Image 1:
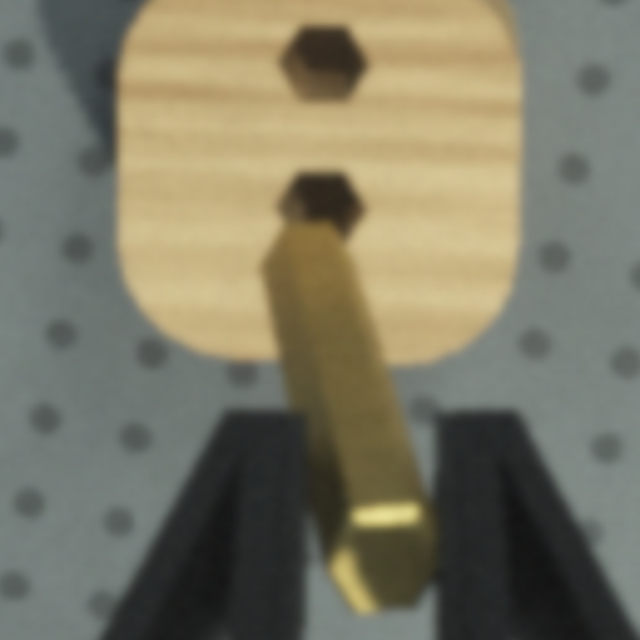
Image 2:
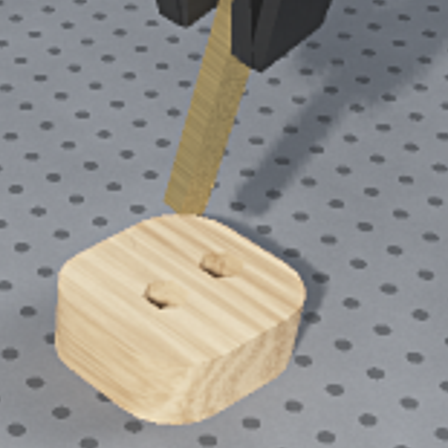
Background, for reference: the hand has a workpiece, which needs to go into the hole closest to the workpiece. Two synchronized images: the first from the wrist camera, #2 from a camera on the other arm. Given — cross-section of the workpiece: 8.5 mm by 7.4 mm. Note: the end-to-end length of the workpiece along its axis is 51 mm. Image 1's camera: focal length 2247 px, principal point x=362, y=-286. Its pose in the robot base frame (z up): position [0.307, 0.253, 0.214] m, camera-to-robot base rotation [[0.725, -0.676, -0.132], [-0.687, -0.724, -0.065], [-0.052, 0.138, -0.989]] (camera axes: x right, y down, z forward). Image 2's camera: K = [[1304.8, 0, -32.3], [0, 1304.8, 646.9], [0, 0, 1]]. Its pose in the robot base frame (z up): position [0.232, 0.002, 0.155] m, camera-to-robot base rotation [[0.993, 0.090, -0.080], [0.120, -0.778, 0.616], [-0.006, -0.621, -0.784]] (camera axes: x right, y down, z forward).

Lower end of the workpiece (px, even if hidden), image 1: x=306, y=260
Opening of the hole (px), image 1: x=321, y=208
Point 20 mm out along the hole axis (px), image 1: x=305, y=289
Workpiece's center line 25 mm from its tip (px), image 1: x=339, y=388
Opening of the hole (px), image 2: x=165, y=294
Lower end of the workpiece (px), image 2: x=185, y=202
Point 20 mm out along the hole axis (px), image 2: x=178, y=198
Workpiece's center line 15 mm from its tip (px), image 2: x=207, y=130
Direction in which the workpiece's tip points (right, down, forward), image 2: [-0.09, 0.49, 0.87]
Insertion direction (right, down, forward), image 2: [0.01, 0.62, 0.78]
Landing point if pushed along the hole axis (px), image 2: x=173, y=290
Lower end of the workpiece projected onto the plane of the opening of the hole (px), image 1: x=320, y=188
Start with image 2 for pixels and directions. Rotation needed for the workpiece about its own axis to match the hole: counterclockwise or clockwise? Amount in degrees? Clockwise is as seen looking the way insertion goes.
1° clockwise
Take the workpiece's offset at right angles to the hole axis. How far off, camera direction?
1.5 mm too far from the camera.
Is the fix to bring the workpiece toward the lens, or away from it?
Toward the lens, 1.5 mm.
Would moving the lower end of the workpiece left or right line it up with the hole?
Left
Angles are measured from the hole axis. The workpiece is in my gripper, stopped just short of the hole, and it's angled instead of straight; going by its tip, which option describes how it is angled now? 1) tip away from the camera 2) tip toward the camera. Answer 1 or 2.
1
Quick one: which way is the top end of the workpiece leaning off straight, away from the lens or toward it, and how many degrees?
Toward the lens, 8°
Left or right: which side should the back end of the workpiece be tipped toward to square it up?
Left
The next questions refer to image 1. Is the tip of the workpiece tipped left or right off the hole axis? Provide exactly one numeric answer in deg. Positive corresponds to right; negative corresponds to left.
-10
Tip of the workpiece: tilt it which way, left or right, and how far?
10° to the right
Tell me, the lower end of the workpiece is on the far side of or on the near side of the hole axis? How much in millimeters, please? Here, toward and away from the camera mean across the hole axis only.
2.0 mm to the near side
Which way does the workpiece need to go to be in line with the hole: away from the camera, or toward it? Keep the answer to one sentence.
It needs to go away from the camera.
